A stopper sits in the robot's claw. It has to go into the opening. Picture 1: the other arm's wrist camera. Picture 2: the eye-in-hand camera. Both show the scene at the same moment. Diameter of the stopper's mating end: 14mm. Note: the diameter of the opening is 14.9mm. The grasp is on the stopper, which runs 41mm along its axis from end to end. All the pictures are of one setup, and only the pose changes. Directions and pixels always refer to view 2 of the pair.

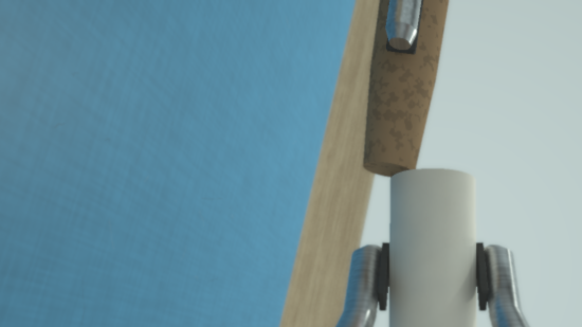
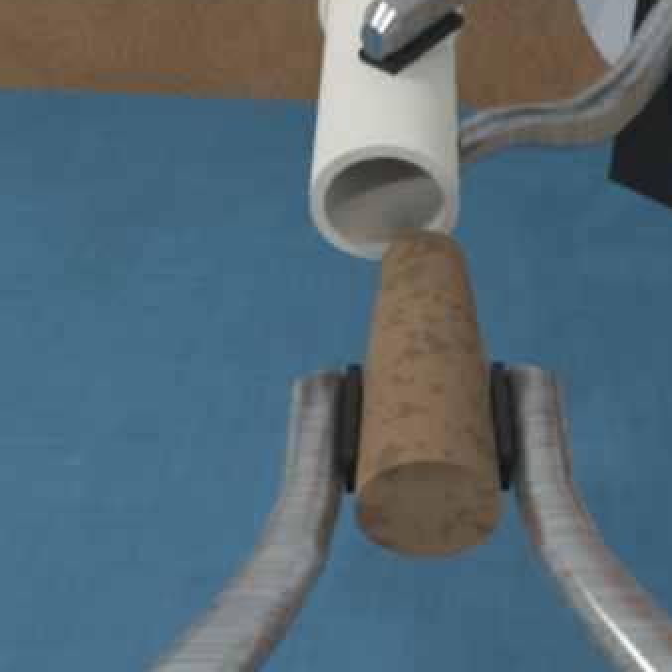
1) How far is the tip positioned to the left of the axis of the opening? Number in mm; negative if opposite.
-5.0

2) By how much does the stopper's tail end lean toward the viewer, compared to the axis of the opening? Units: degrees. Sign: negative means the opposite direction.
8

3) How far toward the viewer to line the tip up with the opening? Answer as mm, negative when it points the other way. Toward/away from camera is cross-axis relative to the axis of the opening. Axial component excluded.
8.9
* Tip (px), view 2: (424, 265)
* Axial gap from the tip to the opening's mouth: 0.9 mm

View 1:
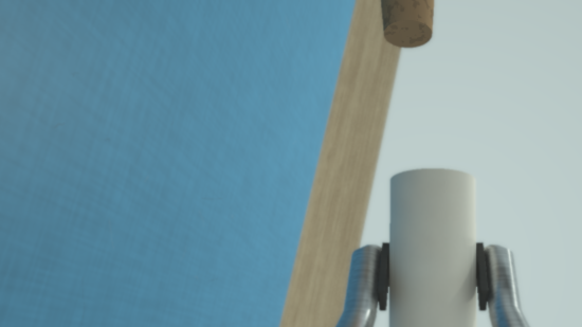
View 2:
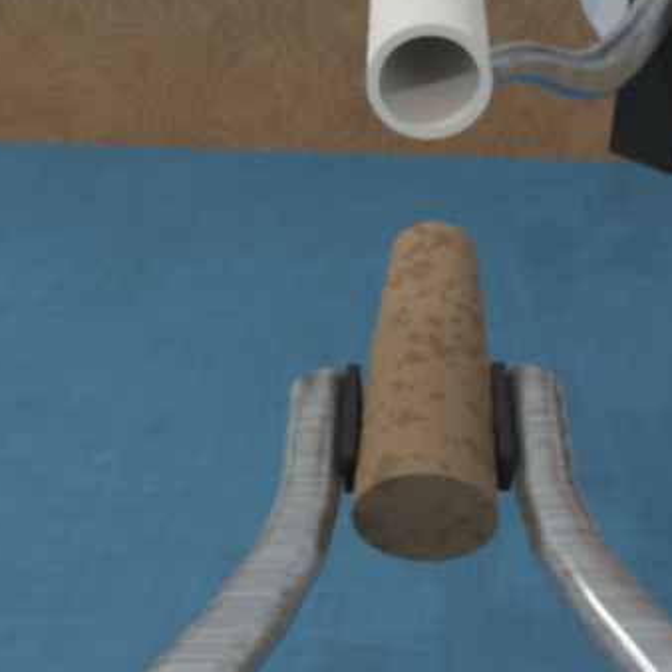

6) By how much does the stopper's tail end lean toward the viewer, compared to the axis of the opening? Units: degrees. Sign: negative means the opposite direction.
-1

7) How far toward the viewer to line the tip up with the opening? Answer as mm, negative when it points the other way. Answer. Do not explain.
5.5
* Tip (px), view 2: (433, 256)
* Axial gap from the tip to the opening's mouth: 33.3 mm
